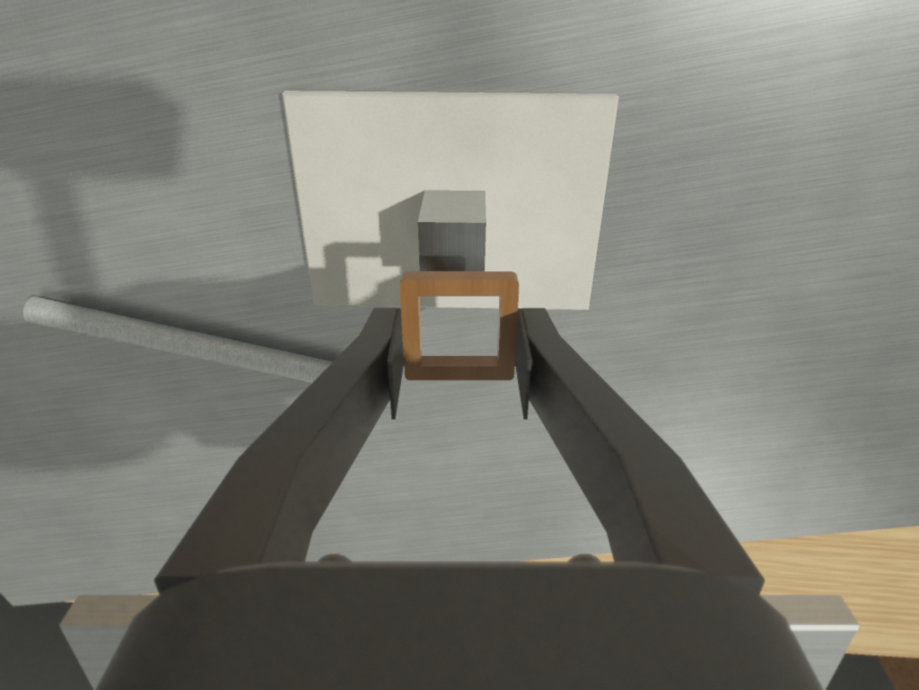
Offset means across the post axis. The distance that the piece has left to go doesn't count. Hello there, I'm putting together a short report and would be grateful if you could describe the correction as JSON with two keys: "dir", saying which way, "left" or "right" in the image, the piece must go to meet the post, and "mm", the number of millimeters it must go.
{"dir": "left", "mm": 4}
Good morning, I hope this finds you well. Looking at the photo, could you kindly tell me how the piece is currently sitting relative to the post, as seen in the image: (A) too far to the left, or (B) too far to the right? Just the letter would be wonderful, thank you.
B
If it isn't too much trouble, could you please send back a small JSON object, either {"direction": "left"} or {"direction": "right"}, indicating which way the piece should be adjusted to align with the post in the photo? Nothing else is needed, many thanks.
{"direction": "left"}
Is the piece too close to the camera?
No.
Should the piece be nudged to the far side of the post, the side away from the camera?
No
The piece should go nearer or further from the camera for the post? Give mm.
Nearer, 10 mm.
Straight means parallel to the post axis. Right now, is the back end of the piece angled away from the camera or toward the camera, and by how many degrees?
Toward the camera, 3 degrees
